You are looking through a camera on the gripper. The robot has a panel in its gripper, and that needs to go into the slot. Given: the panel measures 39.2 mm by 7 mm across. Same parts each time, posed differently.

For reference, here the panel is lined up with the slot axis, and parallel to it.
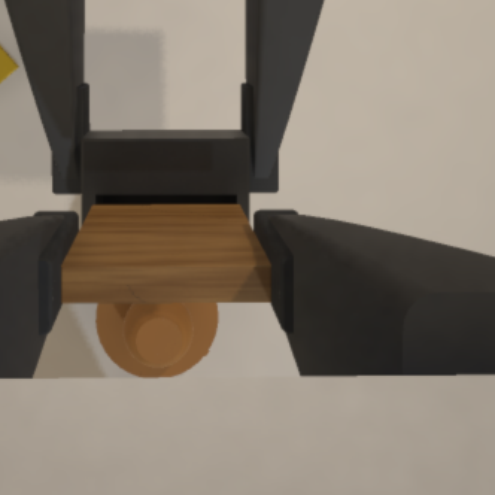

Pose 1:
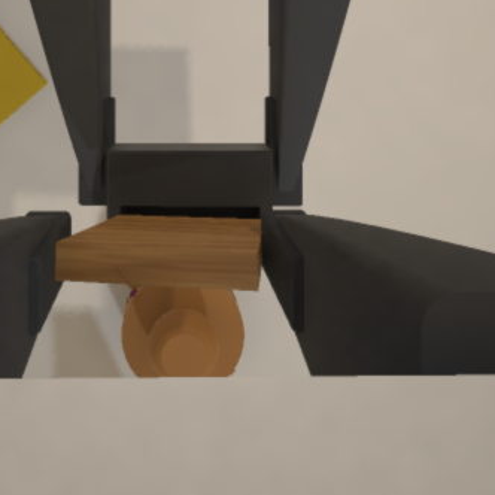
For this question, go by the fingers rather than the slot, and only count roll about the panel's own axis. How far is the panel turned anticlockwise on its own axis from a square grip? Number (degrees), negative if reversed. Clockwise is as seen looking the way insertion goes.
-1
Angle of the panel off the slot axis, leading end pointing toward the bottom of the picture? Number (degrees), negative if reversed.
+6
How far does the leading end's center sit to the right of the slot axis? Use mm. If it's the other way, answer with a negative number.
0
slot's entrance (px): [190, 220]
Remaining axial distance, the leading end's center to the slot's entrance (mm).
Hard to tell from nearly end-on: roughly 0 to 15 mm. A look from the side would settle it.

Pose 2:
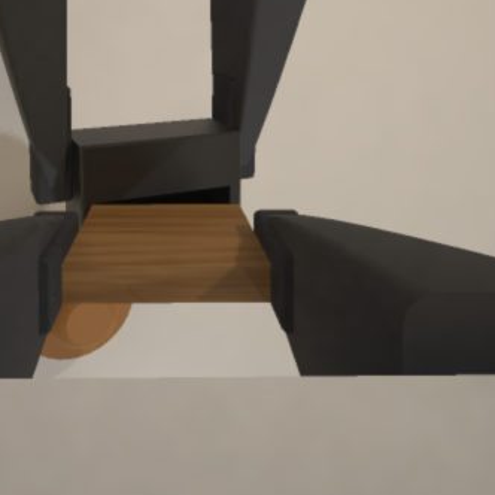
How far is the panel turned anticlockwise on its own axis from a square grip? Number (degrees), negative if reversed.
0
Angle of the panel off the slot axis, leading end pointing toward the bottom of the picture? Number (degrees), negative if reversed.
+5
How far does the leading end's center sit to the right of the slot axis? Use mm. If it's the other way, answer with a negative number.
-3
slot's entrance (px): [166, 207]
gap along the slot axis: 7 mm

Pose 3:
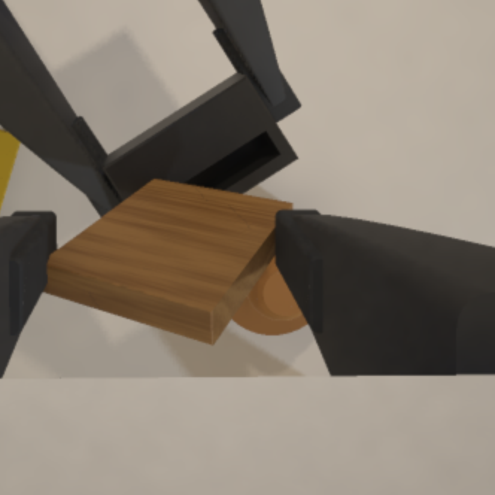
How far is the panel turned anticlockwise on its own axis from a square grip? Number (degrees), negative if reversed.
+3
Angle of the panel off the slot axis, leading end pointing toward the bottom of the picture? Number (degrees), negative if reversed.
-10
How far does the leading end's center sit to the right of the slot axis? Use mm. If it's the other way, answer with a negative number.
+1
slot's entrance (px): [212, 181]
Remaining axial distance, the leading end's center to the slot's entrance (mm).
Hard to tell from nearly end-on: roughly 0 to 13 mm. A look from the side would settle it.

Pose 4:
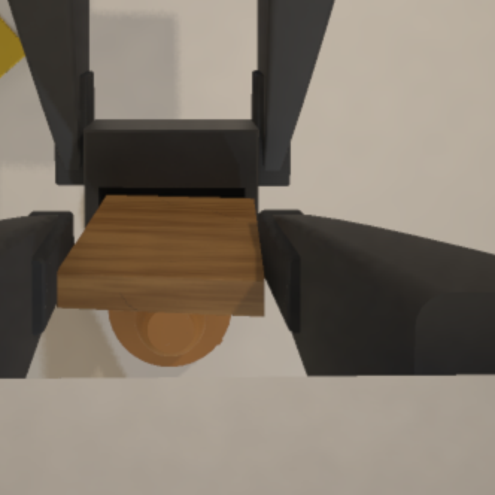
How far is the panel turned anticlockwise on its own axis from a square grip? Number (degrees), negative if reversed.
0
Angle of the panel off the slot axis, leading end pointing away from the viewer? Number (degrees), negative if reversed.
-3
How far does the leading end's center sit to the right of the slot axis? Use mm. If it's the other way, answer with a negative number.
+2
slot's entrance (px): [171, 202]
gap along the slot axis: 3 mm

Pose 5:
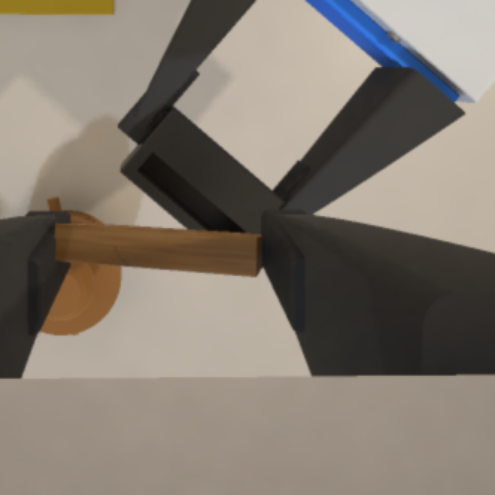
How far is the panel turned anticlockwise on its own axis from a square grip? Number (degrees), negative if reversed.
-4
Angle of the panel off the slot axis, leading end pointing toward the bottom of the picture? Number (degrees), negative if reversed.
+13
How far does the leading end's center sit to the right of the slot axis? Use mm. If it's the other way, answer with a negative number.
-3
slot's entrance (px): [191, 201]
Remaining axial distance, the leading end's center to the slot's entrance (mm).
Hard to tell from nearly end-on: roughly 18 to 38 mm. A look from the side would settle it.

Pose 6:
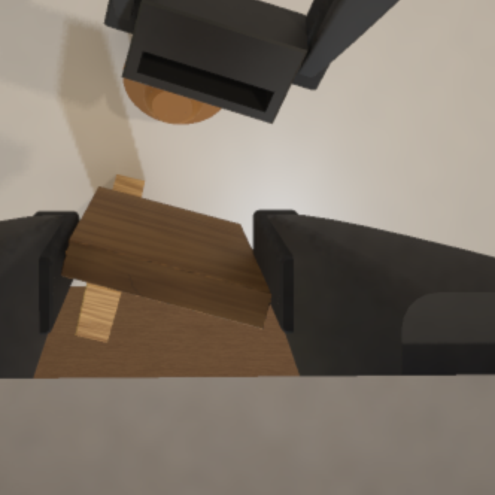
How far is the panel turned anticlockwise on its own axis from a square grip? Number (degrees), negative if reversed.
-15
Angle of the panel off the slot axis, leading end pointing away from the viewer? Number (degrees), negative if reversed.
+33
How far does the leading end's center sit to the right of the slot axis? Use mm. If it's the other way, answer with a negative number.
-3
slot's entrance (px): [204, 82]
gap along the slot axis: 34 mm

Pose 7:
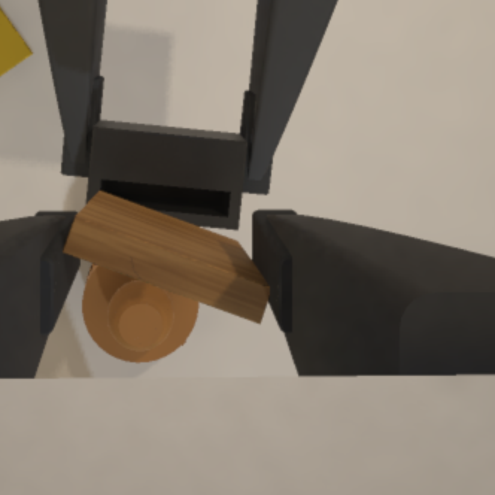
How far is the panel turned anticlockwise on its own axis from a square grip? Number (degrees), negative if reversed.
-20
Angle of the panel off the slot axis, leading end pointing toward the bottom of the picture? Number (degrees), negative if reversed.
+7
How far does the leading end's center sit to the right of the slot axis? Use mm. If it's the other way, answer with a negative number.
0
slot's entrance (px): [164, 198]
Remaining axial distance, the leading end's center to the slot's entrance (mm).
Hard to tell from nearly end-on: roughly 8 to 27 mm. A look from the side would settle it.
